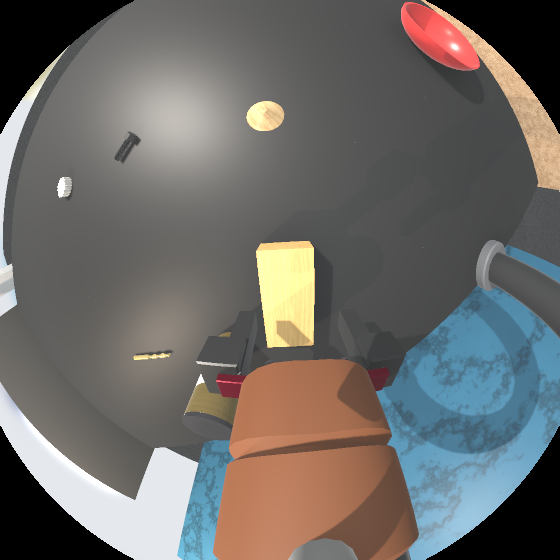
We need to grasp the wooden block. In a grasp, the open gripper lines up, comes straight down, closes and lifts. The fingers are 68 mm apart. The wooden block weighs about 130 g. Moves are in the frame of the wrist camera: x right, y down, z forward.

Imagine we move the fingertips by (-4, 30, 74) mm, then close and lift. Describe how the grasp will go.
It's held firmly, and lifts cleanly.
